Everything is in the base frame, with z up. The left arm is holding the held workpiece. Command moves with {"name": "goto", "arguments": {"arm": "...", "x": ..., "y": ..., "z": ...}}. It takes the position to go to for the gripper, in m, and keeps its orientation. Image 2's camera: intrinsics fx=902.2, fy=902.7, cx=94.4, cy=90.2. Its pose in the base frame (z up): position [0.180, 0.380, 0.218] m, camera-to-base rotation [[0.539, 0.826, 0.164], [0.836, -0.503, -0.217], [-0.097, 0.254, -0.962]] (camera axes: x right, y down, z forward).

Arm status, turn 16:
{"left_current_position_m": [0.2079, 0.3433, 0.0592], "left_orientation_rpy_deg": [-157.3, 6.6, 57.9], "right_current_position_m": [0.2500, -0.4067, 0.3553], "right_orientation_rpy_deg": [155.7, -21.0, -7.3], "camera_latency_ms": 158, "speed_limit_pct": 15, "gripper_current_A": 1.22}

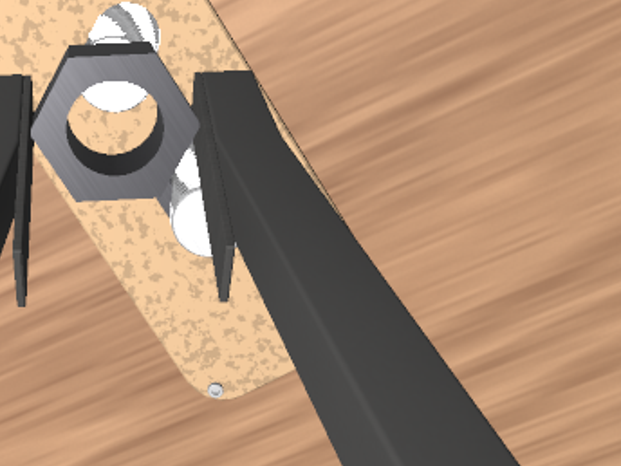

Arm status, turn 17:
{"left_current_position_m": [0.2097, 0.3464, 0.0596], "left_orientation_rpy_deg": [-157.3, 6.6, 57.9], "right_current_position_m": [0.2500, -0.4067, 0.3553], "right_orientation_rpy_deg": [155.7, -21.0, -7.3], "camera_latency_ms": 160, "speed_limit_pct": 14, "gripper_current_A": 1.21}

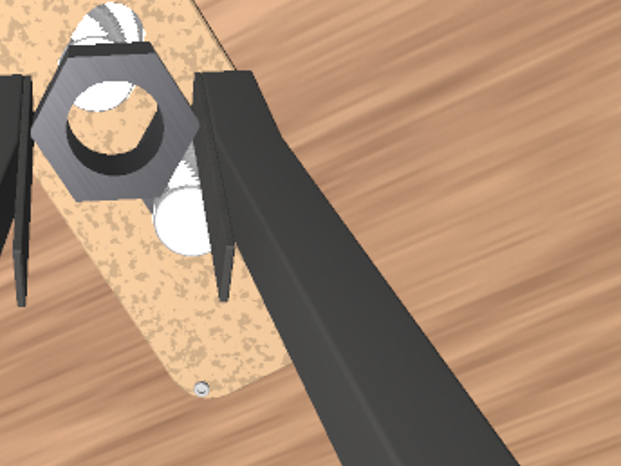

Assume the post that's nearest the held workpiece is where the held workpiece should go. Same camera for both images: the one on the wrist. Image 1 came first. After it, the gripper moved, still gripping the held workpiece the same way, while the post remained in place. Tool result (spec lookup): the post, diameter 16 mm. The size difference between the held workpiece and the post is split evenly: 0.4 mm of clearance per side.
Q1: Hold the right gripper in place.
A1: {"name": "goto", "arguments": {"arm": "right", "x": 0.2500, "y": -0.4067, "z": 0.3553}}
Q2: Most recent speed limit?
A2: 14%
